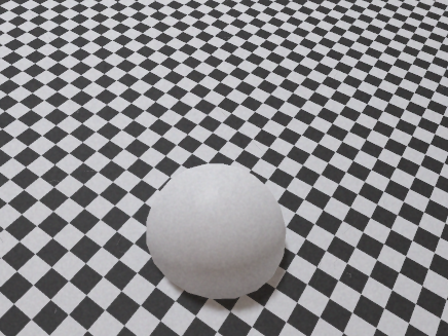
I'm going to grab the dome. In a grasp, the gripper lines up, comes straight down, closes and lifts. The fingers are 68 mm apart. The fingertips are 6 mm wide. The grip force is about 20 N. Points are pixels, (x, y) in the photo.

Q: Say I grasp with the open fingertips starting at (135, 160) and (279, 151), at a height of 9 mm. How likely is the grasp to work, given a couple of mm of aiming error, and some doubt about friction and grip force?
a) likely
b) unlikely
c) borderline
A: b
